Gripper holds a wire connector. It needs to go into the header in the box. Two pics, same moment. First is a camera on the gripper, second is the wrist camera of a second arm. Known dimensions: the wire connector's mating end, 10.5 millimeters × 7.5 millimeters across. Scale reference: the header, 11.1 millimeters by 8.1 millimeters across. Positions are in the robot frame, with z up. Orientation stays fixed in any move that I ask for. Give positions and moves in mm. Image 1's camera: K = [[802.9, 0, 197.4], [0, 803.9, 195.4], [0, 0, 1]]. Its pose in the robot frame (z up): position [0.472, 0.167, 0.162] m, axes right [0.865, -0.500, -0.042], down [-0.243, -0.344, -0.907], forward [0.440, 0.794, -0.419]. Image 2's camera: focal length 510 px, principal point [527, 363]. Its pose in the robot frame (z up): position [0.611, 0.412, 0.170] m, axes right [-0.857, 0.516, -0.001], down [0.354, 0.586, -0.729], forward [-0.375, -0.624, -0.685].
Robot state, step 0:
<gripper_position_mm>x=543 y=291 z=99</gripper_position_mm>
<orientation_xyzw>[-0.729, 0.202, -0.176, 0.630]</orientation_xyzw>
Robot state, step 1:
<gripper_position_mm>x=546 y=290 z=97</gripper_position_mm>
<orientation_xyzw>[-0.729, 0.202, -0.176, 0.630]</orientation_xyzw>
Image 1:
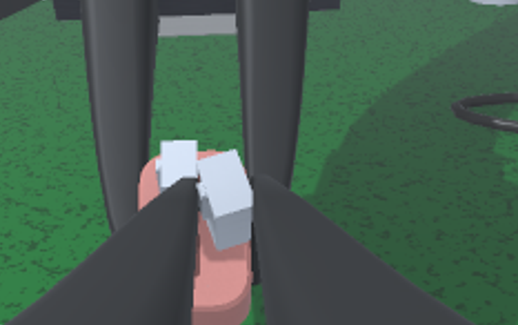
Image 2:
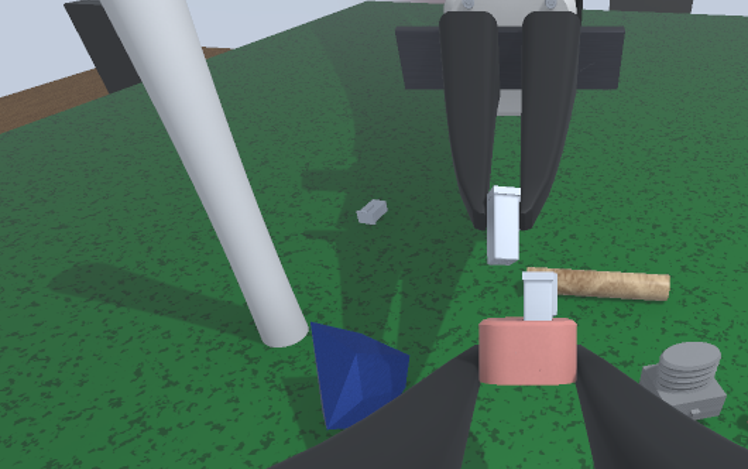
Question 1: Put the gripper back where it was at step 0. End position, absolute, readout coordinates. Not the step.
x=543 y=291 z=99
